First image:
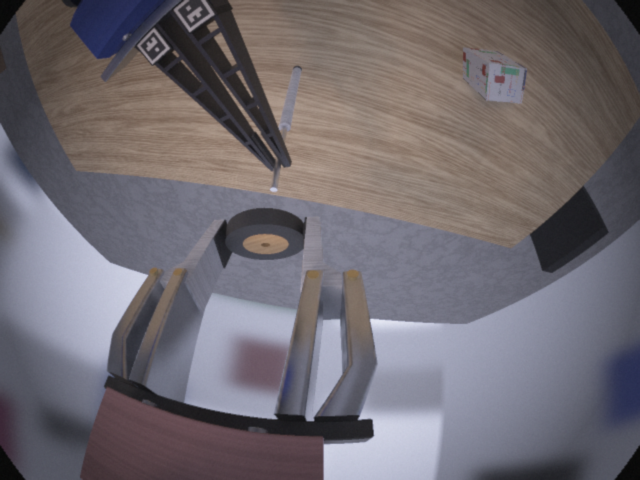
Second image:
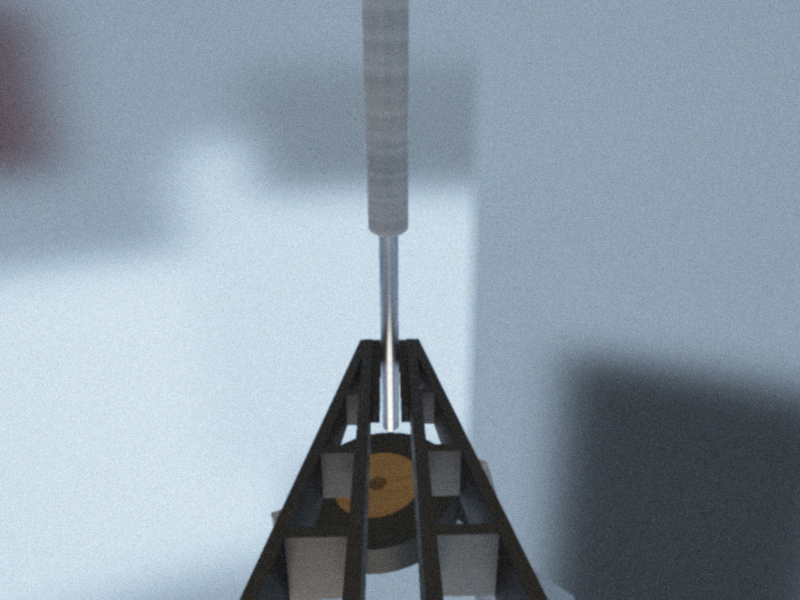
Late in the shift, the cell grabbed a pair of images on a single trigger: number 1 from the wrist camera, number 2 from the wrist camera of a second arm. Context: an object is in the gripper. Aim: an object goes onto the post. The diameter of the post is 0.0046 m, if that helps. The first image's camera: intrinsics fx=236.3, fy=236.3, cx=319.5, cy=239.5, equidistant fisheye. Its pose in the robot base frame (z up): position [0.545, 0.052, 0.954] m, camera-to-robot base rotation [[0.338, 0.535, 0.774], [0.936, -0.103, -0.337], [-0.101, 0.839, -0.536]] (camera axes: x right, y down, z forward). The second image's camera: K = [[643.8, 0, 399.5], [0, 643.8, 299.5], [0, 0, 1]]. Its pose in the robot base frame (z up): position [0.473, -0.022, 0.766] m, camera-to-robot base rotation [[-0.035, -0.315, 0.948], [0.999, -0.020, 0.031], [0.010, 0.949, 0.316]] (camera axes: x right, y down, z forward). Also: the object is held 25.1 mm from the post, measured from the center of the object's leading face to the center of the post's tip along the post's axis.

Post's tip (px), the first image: [273, 189]
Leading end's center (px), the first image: [265, 229]
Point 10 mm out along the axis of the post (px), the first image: [271, 203]
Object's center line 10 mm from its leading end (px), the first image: [265, 244]
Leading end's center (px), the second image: [377, 483]
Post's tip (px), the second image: [390, 425]
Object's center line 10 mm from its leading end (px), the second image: [382, 507]
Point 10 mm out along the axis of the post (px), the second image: [391, 452]
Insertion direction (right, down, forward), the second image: [0.00, -0.87, -0.50]
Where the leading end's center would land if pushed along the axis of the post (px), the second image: [375, 417]
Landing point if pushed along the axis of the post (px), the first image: [271, 193]
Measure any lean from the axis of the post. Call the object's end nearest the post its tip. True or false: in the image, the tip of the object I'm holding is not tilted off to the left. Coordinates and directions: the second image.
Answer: False
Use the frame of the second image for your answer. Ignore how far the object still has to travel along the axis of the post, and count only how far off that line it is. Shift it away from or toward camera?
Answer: Toward
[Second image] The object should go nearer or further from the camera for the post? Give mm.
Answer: Nearer, 3.4 mm.
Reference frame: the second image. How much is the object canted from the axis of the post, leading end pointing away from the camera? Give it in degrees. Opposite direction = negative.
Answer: 1.4
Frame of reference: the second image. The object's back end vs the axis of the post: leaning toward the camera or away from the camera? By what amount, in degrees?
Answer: Toward, 1.4 deg
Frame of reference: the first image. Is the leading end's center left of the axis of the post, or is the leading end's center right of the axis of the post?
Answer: Left
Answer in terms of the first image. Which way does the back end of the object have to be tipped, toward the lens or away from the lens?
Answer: Away from the lens
